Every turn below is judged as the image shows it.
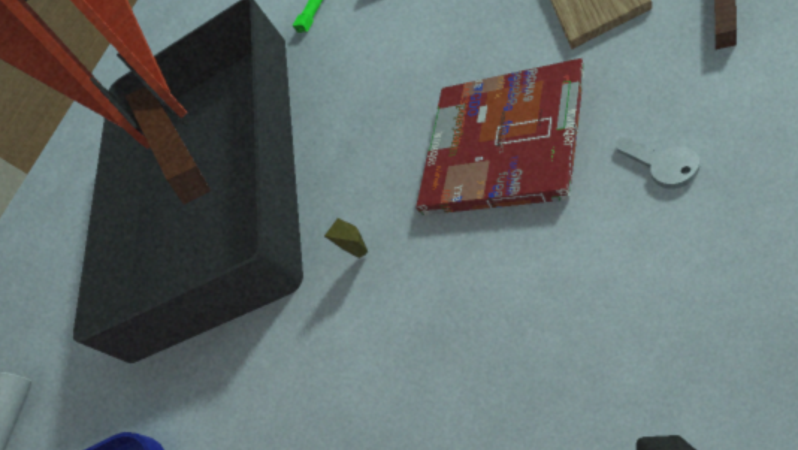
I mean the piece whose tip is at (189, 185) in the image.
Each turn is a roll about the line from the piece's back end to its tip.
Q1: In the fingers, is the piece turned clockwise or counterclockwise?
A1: Clockwise
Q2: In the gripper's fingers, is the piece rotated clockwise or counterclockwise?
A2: Clockwise
